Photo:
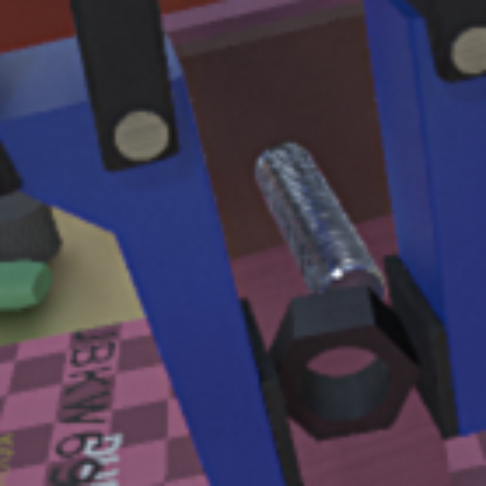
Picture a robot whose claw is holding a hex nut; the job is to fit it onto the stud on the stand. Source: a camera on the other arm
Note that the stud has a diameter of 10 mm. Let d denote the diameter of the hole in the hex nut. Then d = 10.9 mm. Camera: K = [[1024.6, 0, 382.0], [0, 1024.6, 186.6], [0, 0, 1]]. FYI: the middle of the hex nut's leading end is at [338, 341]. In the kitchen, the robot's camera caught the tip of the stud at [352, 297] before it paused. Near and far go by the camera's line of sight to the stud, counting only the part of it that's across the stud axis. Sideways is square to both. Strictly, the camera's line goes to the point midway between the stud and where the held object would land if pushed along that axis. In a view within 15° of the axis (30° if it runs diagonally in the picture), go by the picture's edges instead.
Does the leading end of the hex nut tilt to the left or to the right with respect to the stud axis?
Right
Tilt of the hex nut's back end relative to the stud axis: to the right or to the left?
Left
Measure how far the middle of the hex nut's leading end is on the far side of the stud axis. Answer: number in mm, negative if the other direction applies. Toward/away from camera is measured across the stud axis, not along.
-2
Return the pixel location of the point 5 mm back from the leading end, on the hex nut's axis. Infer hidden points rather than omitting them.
[342, 366]
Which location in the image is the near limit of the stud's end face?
[339, 271]
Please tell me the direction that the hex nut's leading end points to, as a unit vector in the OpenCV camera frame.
[-0.12, -0.48, 0.87]
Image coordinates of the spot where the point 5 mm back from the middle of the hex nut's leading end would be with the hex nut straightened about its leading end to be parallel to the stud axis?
[350, 364]
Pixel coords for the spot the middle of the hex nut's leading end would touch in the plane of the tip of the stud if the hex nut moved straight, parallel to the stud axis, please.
[320, 302]
